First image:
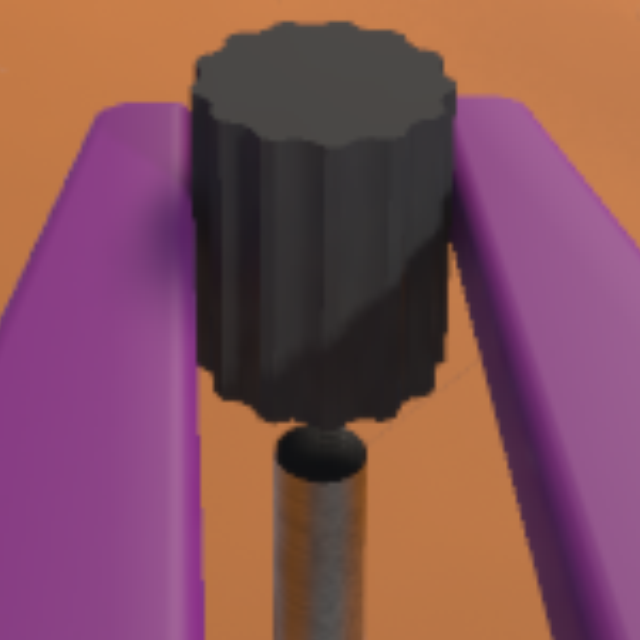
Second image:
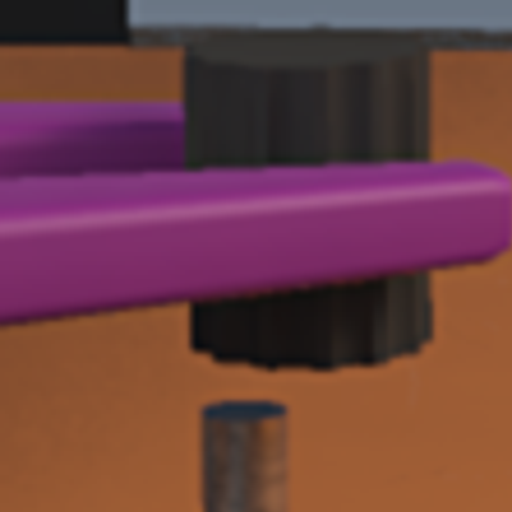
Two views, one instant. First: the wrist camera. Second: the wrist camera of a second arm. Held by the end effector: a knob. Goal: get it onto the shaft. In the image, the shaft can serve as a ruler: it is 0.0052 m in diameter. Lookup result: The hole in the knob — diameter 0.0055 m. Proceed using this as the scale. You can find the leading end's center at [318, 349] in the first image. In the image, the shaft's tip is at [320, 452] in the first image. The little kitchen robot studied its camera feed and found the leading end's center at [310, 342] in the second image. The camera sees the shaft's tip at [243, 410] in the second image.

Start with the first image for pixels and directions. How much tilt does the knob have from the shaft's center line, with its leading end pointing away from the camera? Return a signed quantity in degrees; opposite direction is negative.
0
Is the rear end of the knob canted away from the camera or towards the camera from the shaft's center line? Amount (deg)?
0 deg
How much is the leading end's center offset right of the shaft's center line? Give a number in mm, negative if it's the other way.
-0.2
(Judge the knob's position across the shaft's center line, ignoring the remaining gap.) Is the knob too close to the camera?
No.
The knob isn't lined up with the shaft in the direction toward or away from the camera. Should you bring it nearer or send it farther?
Nearer
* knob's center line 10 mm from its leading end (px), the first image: [320, 194]
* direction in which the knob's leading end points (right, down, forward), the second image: [0.02, 0.95, 0.31]
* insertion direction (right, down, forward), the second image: [0.02, 0.95, 0.31]
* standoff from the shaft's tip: 3.8 mm
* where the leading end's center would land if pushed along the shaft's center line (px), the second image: [311, 406]
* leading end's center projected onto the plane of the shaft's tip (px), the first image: [318, 405]
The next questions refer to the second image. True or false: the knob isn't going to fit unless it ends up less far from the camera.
True
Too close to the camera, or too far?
Too far.
